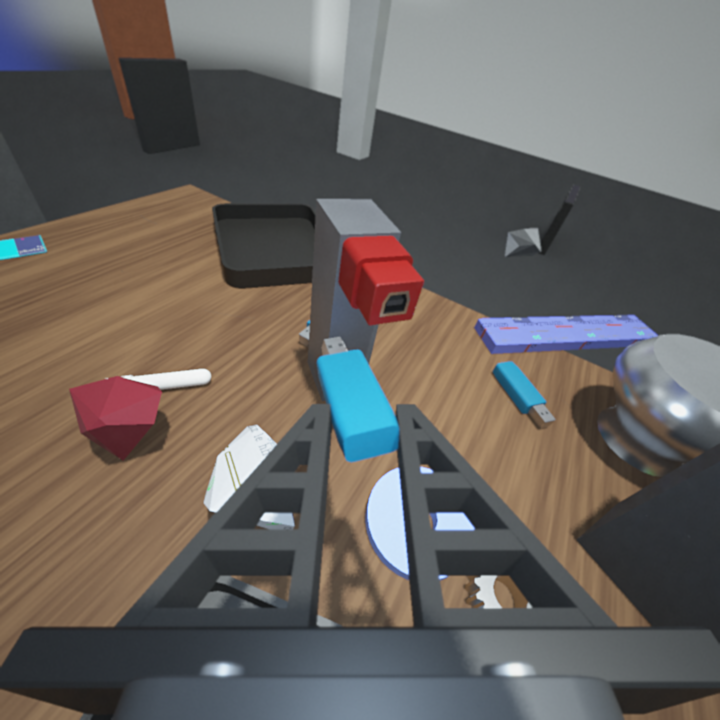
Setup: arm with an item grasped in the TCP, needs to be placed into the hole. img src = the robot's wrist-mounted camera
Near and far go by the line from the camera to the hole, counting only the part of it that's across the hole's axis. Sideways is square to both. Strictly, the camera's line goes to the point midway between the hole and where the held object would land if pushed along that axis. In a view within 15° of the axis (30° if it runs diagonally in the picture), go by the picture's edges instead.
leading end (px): (333, 346)
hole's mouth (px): (395, 303)
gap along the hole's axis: 4 mm
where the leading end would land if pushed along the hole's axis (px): (329, 339)
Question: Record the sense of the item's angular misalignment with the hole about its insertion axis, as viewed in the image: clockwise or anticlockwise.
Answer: anticlockwise
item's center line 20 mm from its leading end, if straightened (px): (352, 389)
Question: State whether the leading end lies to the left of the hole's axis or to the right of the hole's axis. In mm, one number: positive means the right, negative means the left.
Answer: -27
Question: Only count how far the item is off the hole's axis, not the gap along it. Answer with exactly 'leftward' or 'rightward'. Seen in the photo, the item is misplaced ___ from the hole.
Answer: leftward
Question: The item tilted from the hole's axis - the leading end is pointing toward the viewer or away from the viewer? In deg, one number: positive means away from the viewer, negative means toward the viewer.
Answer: 16
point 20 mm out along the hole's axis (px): (422, 341)
